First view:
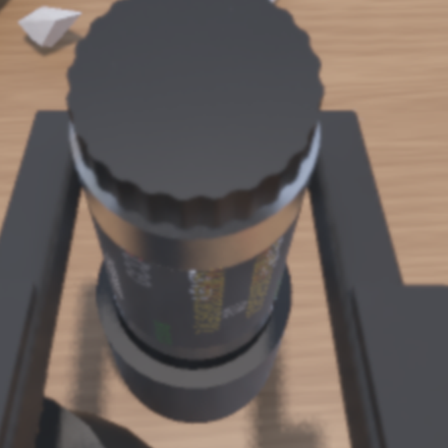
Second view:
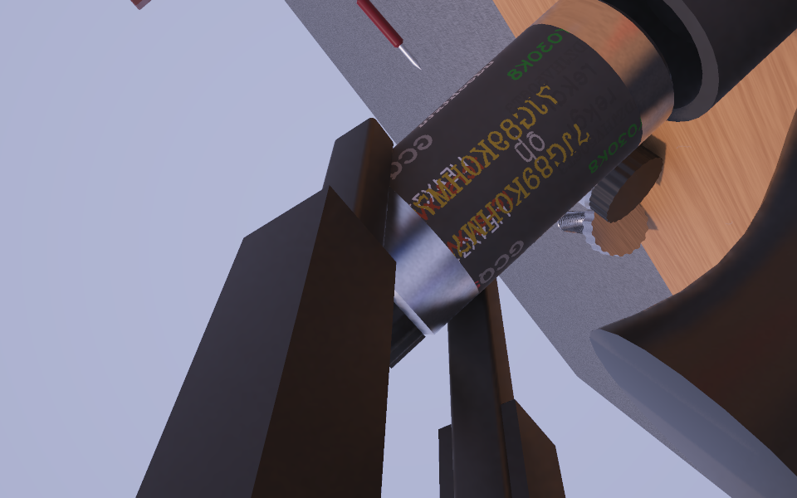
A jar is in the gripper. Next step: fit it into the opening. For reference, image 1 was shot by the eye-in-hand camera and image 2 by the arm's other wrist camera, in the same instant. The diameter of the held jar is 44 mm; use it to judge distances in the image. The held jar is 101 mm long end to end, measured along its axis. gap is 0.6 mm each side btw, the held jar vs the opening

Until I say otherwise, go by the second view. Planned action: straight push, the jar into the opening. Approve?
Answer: Yes. It's lined up and straight, so guide it straight in.
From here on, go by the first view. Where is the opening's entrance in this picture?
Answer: x=193, y=289
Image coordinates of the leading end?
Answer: x=195, y=280
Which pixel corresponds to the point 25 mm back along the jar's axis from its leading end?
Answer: x=194, y=247
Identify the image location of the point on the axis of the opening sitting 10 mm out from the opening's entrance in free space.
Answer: x=193, y=277
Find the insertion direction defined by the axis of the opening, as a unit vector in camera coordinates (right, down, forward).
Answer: [0.04, 0.42, 0.91]
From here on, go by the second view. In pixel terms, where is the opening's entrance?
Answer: x=631, y=44
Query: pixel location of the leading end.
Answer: x=612, y=60
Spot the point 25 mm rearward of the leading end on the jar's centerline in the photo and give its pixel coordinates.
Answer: x=546, y=119
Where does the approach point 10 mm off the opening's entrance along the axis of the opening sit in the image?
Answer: x=605, y=68
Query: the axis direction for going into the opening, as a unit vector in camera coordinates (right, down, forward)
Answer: [0.74, -0.67, 0.06]
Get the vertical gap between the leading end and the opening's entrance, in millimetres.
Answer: 6.9
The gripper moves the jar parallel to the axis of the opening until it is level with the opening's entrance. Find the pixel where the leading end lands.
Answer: x=630, y=43
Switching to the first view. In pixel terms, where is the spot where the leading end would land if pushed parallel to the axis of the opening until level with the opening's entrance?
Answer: x=195, y=288
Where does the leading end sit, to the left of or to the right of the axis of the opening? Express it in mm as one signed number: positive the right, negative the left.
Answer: 0.4
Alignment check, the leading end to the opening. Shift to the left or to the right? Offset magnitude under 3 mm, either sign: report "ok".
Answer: ok
